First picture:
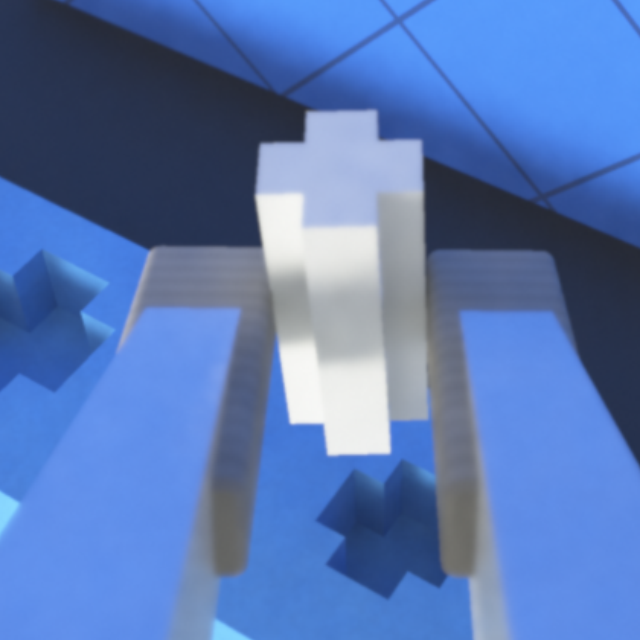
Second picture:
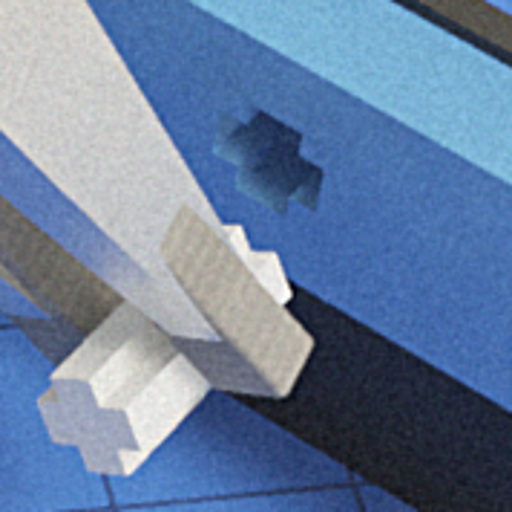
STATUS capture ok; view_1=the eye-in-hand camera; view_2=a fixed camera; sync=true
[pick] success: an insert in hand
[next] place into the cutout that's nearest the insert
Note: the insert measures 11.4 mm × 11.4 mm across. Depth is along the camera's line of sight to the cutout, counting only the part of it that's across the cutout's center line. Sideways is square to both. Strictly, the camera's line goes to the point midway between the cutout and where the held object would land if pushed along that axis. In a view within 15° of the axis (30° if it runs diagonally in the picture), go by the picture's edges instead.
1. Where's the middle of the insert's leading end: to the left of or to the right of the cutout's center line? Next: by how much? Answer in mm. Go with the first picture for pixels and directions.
2.9 mm left
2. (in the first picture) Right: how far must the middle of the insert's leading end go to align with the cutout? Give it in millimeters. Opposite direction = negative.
+2.9
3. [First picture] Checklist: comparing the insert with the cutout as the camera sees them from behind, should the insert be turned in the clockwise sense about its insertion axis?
Yes
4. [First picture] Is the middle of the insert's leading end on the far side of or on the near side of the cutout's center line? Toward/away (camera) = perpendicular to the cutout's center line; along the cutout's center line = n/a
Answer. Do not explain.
Far side
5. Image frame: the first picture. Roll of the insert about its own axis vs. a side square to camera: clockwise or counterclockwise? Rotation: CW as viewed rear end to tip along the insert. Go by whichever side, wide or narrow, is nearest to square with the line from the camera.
Clockwise
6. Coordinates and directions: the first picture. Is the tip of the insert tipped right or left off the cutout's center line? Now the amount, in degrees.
2° right
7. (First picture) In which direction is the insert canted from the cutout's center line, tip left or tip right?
Right
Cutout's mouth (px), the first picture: [395, 526]
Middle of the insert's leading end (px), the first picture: [359, 396]
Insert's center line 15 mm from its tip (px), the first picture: [350, 281]
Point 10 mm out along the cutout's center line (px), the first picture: [395, 463]
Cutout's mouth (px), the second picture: [267, 161]
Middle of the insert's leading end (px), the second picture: [238, 271]
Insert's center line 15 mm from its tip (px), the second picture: [157, 355]
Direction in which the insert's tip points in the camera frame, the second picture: [0.64, -0.54, 0.55]
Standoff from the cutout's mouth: 12.6 mm
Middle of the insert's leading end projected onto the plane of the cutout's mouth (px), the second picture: [306, 202]
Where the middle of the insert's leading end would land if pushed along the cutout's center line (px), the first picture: [362, 478]
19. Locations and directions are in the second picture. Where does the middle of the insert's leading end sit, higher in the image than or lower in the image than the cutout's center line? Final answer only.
Lower
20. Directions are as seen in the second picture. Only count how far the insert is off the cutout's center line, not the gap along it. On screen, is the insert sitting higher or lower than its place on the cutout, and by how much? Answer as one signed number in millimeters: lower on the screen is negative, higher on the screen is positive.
-5.8 mm
